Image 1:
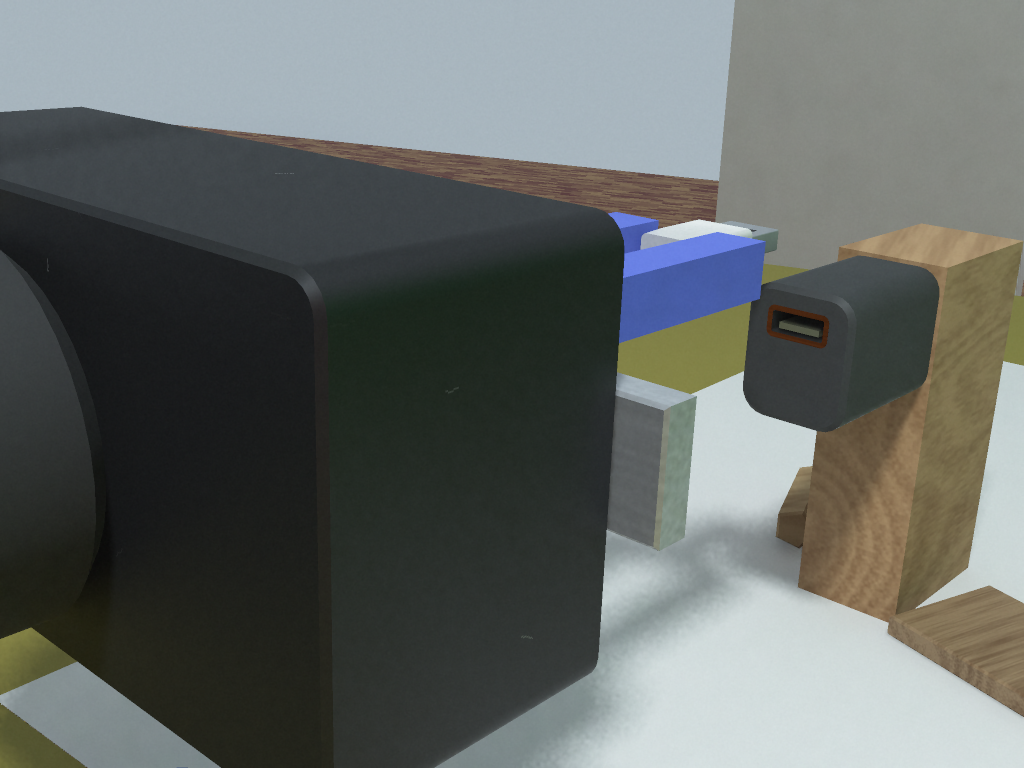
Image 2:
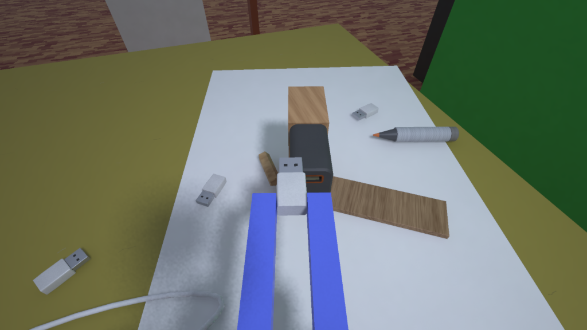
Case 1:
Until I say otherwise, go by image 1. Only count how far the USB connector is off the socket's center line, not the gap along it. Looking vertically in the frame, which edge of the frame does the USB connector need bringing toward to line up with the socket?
The bottom edge
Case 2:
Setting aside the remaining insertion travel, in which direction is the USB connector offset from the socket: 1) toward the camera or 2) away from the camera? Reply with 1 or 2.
2
